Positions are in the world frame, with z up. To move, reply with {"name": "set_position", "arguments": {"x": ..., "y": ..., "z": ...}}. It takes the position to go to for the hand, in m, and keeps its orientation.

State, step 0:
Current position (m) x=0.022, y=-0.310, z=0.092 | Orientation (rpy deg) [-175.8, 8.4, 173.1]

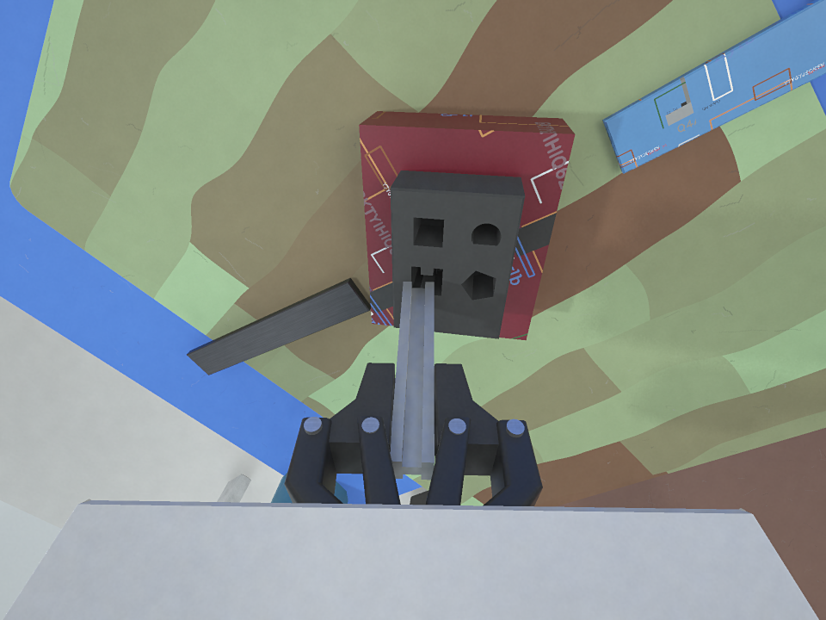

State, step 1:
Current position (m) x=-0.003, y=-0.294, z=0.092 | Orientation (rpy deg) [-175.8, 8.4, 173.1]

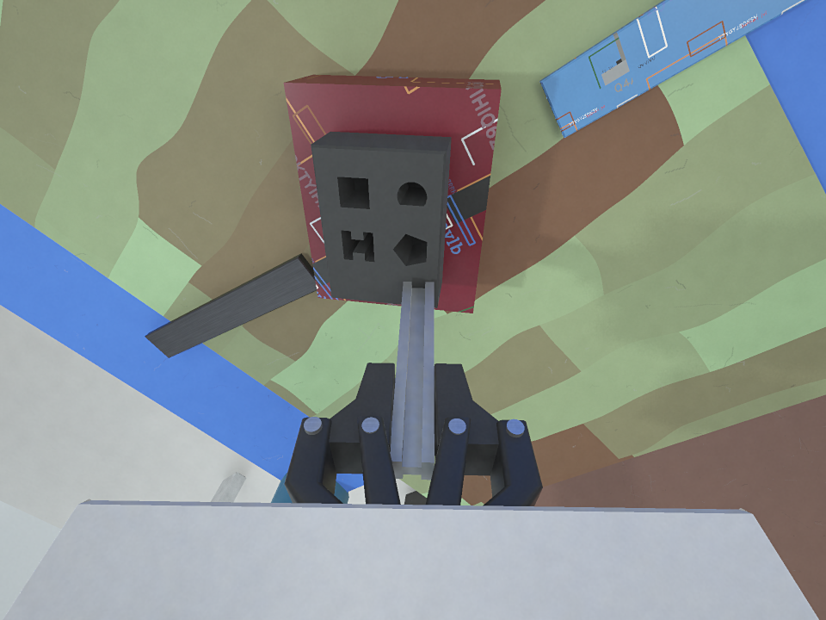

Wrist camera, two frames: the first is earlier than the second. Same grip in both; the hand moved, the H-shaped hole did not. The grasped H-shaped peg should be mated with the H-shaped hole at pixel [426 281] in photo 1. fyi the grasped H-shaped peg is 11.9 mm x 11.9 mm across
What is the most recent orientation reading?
[-175.8, 8.4, 173.1]

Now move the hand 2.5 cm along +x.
{"name": "set_position", "arguments": {"x": 0.022, "y": -0.294, "z": 0.092}}
